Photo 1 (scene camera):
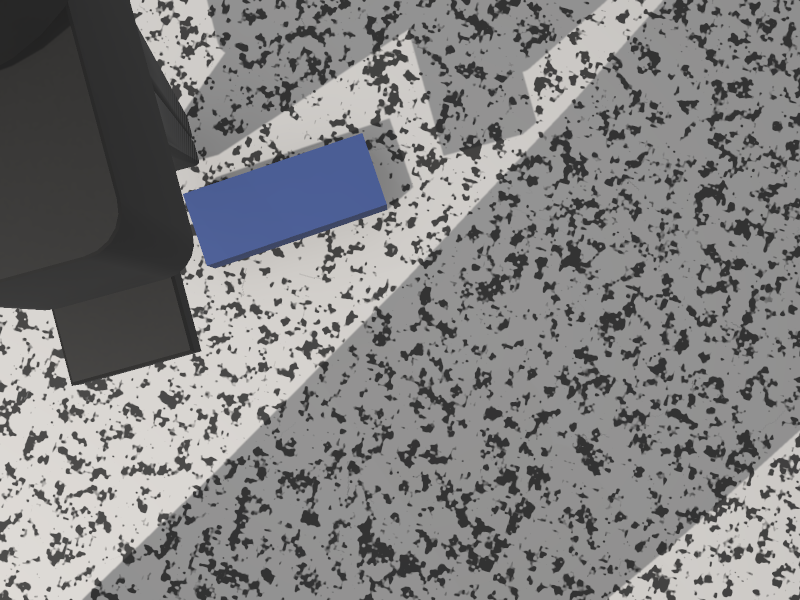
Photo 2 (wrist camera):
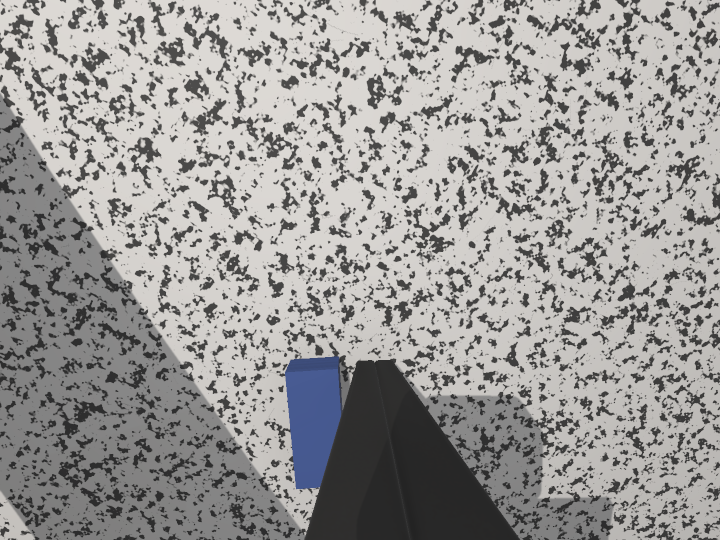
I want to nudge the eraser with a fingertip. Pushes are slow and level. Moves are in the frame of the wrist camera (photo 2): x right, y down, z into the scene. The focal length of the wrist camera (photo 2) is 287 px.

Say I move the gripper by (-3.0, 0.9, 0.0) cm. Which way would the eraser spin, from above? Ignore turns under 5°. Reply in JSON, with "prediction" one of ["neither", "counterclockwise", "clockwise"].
{"prediction": "counterclockwise"}

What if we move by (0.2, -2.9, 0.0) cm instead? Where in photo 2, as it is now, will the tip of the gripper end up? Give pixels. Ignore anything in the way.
(379, 293)
